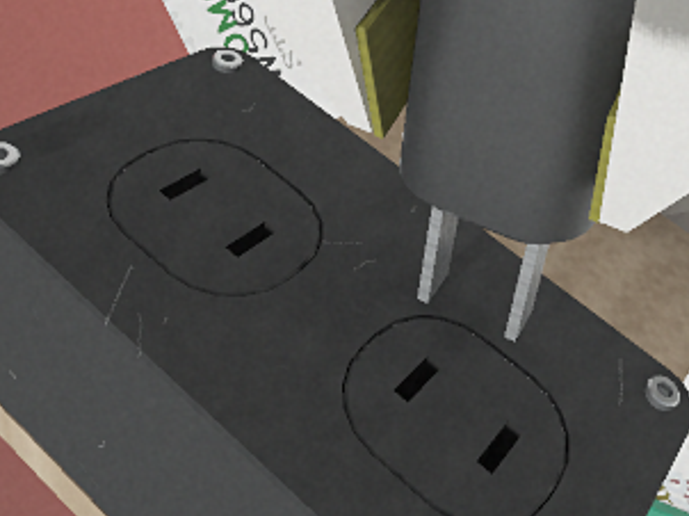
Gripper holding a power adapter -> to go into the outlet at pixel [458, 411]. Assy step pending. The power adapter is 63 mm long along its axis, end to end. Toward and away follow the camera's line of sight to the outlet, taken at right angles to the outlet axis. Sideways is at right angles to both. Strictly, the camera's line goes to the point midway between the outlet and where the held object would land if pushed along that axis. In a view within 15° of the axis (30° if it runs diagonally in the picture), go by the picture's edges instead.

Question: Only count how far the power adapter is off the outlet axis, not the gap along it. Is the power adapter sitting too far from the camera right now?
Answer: Yes

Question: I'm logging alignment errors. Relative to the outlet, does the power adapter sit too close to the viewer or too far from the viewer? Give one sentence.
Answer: It sits too far from the viewer.

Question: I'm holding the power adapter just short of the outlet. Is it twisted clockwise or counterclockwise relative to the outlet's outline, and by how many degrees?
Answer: Counterclockwise, 10 degrees.

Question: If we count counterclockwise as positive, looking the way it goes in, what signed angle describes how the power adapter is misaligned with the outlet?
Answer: 10°

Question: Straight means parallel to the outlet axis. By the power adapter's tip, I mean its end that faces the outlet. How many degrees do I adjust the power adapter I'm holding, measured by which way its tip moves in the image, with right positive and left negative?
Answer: -11°

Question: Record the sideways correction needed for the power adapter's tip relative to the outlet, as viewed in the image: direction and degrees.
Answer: Left, 11°

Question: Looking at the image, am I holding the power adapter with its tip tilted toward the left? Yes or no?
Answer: No

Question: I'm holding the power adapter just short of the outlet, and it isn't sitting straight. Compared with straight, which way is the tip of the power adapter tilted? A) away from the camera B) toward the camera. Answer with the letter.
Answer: B
